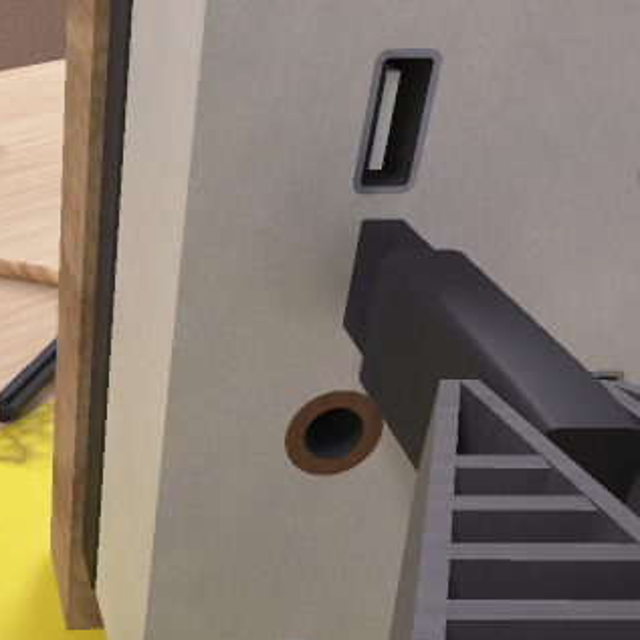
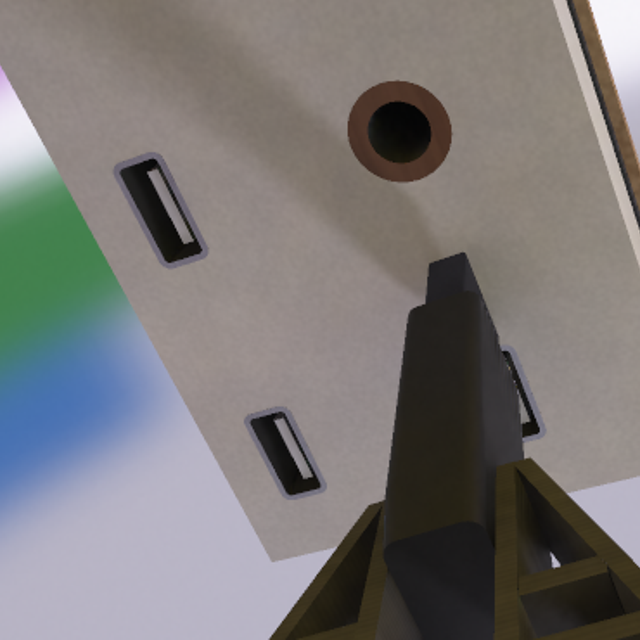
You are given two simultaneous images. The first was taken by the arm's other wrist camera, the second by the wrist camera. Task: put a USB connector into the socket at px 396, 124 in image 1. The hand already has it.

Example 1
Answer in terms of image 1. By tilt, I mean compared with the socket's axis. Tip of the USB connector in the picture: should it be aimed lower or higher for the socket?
higher

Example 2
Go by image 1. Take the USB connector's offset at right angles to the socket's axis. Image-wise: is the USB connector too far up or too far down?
Too far down

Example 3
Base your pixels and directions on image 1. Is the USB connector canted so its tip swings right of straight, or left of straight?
Right

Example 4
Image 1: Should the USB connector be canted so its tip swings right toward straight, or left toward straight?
Left
